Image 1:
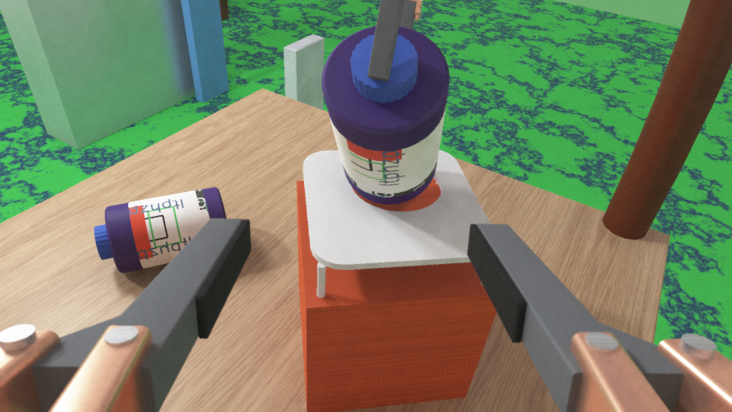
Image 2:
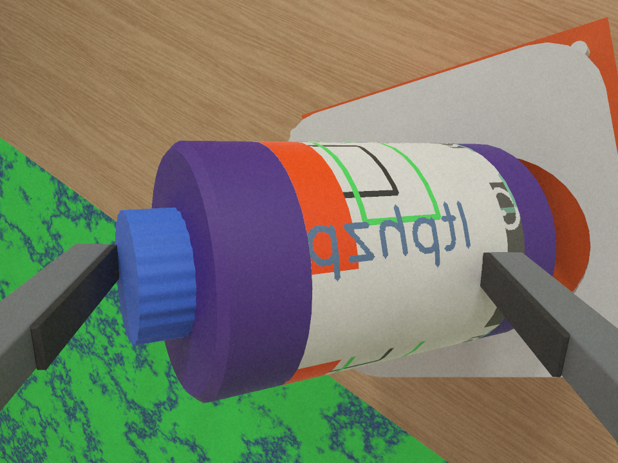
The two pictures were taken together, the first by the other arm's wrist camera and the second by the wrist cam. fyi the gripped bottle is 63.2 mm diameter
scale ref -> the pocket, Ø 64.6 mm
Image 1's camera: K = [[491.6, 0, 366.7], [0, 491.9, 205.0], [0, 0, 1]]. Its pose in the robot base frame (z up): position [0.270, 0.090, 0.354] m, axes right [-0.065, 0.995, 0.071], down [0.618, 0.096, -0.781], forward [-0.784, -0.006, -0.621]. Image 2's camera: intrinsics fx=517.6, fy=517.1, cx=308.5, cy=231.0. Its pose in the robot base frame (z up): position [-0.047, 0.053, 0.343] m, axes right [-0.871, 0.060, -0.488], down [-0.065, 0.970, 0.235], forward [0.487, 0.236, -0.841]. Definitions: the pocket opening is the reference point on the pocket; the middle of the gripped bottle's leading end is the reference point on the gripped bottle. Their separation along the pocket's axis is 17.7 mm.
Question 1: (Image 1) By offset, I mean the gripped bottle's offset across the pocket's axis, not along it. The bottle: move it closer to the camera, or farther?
Farther

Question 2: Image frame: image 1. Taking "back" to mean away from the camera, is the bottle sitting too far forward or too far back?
too far forward

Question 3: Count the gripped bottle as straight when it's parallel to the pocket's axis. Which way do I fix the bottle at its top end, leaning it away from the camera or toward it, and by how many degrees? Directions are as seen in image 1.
Away from the camera, 32°

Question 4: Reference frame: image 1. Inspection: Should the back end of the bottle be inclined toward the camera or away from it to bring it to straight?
The back end should be inclined 32° away from the camera.

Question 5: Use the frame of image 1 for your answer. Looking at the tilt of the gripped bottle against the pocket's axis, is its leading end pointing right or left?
right

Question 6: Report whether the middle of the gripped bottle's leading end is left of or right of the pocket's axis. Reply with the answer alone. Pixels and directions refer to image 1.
left

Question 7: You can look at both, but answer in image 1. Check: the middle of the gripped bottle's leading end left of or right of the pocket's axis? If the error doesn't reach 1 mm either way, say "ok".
left

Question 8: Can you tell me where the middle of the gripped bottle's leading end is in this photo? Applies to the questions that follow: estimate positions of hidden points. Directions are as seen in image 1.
[389, 161]

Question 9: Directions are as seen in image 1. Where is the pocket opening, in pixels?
[396, 182]

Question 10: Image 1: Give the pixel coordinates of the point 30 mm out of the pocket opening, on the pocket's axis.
[400, 146]

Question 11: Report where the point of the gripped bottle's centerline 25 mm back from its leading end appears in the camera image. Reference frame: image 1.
[388, 145]

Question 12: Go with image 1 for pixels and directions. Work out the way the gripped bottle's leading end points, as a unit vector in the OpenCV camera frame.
[0.07, 0.34, 0.94]

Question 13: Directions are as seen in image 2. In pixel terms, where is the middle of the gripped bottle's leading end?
[475, 239]

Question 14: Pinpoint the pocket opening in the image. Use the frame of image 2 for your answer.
[490, 243]

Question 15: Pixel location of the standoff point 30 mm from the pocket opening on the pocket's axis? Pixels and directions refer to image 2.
[471, 267]

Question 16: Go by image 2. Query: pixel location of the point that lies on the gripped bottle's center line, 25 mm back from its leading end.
[417, 245]

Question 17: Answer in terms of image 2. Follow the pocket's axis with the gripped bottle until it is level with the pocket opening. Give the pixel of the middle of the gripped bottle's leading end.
[486, 227]

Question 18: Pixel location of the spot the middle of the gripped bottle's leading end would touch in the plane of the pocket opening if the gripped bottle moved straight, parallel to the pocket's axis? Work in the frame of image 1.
[387, 182]

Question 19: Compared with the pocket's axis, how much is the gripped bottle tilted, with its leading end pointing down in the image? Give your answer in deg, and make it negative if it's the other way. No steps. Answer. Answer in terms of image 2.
+3
